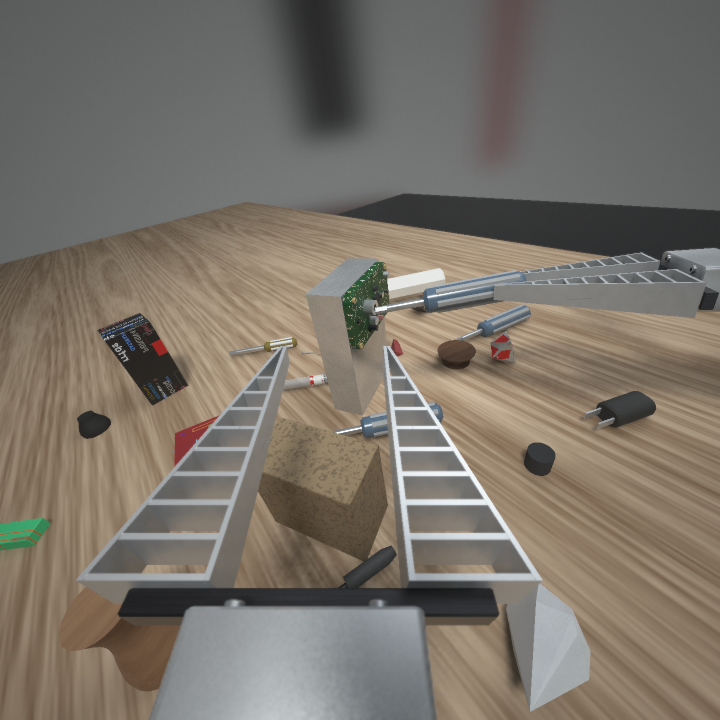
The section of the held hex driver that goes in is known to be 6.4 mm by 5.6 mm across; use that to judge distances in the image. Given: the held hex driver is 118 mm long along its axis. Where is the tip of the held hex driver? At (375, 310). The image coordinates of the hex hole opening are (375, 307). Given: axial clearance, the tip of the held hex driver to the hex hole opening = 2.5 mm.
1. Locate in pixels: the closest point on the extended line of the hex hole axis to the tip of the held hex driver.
(377, 307)
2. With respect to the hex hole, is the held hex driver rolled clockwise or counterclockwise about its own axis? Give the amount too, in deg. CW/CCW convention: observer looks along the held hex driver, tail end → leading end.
Unclear from this view: somewhere between 45° clockwise and 16° counterclockwise. I'd look again from closer, or from another side.
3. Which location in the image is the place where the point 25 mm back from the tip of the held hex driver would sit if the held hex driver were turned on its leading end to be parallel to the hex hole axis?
(403, 313)
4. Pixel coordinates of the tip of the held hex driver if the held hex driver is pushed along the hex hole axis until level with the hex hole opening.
(372, 310)
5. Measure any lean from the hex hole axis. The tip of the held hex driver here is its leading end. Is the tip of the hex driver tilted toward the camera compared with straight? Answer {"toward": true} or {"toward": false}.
{"toward": true}
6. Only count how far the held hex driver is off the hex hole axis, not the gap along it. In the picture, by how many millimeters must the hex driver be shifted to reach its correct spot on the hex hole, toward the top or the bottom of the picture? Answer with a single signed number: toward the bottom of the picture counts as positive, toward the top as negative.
-2.6 mm
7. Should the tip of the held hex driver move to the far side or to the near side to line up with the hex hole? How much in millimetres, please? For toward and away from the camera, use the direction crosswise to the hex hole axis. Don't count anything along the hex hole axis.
Hard to tell from this view: somewhere between 0.0 mm and 10.0 mm to the far side. I'd look again from closer, or from another side.
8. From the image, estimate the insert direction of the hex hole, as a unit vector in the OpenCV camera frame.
[-0.91, -0.14, 0.40]
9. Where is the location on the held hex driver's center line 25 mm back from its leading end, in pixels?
(404, 305)
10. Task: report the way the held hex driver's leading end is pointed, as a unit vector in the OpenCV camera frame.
[-0.97, 0.15, 0.18]
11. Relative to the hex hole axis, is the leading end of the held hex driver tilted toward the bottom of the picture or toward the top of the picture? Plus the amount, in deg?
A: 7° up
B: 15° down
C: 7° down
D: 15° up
B
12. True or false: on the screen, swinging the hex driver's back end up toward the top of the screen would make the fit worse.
True
